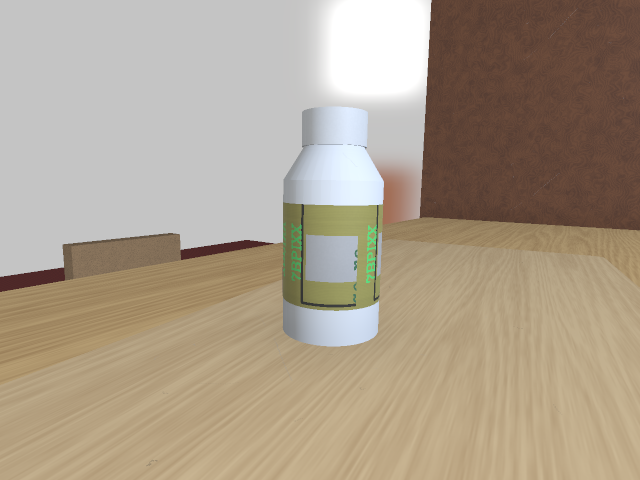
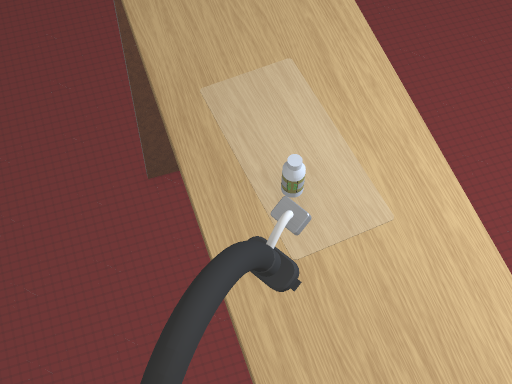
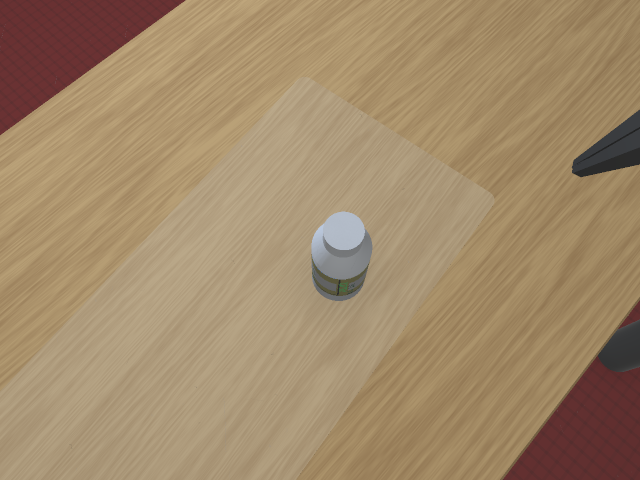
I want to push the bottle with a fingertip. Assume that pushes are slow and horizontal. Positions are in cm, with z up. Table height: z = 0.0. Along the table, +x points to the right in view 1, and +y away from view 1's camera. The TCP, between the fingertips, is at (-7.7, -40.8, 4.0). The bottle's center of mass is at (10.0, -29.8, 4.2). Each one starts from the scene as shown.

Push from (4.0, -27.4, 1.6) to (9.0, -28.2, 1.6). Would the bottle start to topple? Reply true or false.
false

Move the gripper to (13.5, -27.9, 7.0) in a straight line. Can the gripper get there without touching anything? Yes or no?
No

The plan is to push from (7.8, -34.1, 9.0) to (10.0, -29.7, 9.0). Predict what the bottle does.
It starts to tip over.

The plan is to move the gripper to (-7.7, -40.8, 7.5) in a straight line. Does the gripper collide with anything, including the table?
No

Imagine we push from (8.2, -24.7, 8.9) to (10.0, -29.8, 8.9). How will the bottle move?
It starts to tip over.

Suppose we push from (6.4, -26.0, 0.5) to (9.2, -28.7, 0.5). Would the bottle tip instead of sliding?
No

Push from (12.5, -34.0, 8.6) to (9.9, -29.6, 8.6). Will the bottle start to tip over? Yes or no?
Yes
